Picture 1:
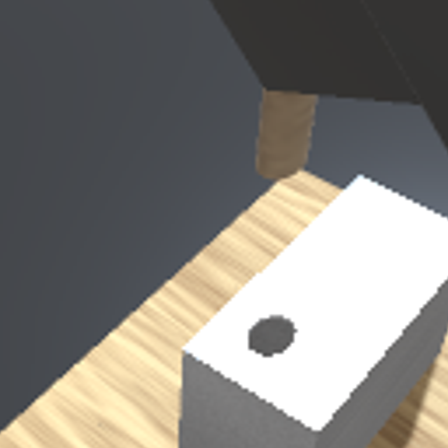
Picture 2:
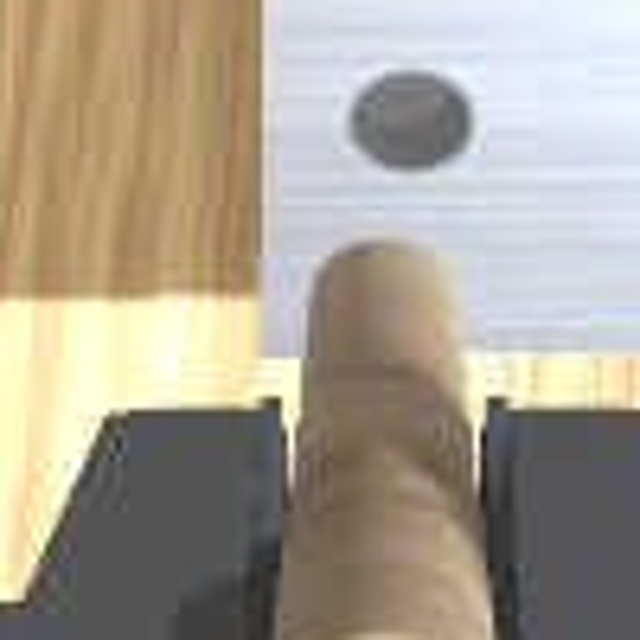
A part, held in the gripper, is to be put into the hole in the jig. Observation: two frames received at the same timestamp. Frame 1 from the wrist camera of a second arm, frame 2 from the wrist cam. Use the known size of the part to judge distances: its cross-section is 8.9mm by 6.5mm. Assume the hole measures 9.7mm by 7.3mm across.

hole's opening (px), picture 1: (271,335)
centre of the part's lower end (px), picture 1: (281,159)
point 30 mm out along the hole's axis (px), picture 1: (291,206)
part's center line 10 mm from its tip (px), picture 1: (288,103)
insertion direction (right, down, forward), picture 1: [-0.06, 0.66, 0.75]
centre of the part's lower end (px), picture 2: (383,297)
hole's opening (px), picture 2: (411,122)
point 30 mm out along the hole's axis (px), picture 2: (443,236)
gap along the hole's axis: 42 mm
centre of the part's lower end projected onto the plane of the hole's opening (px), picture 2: (354,120)
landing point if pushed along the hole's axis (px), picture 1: (255,350)

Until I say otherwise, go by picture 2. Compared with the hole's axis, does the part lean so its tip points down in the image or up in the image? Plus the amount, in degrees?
up, 1°

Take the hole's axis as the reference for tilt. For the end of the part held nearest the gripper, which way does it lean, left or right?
left
